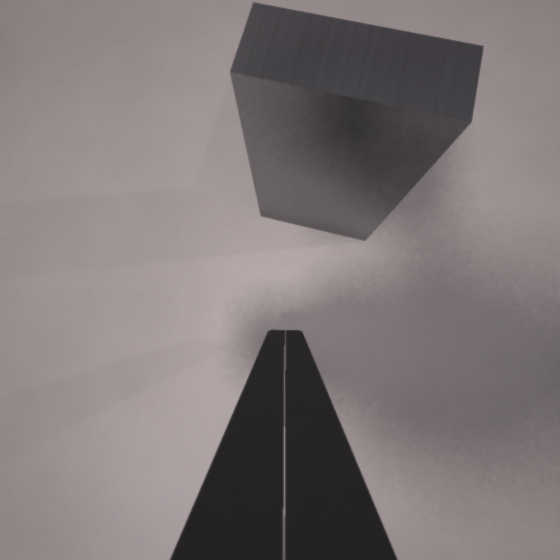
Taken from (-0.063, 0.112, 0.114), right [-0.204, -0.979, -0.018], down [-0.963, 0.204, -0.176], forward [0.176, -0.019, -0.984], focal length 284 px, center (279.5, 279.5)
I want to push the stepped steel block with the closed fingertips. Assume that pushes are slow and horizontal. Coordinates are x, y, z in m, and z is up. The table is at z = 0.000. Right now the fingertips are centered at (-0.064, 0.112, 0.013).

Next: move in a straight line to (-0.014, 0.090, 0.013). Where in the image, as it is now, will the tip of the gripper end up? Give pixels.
(315, 192)

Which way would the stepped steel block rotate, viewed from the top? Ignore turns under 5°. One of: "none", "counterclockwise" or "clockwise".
none
